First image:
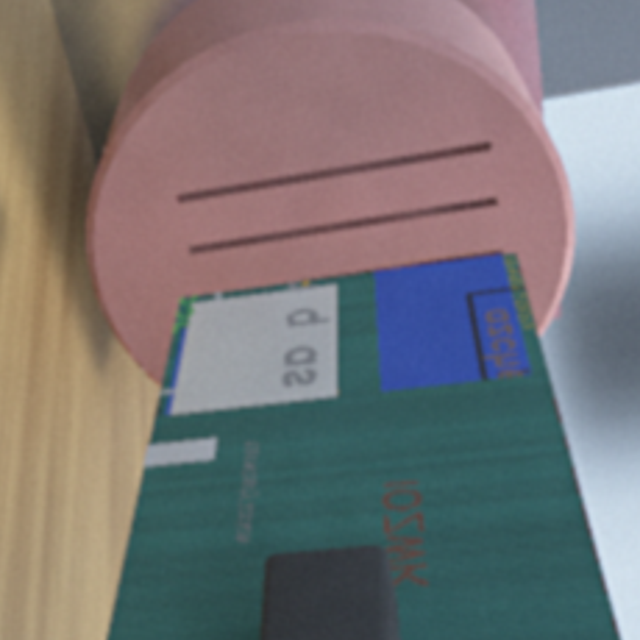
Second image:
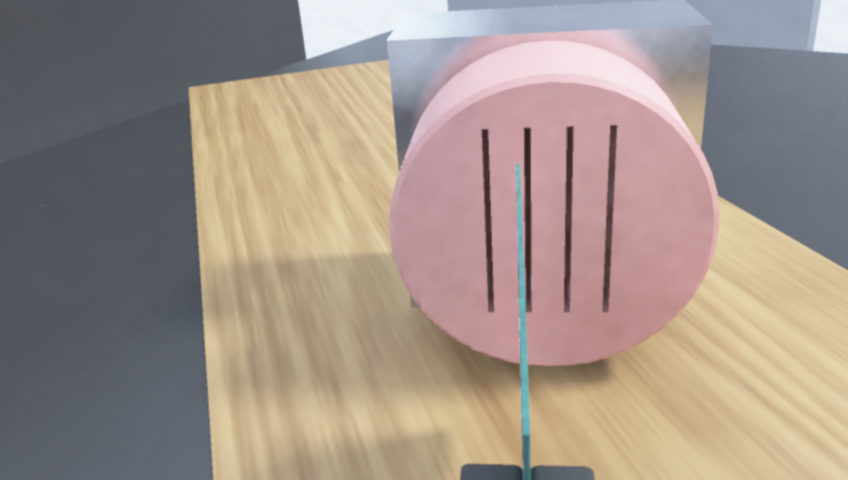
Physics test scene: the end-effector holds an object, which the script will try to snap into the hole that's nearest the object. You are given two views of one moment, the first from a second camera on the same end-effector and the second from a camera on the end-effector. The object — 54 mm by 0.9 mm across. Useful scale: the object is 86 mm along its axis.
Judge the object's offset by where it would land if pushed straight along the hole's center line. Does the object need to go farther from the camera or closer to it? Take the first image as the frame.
Farther from the camera, by 2.3 mm.

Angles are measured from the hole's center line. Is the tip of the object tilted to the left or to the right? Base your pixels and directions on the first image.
The tip is tilted to the right.

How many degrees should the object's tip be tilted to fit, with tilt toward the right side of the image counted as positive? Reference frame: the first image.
-2°

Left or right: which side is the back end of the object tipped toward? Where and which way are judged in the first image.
Left
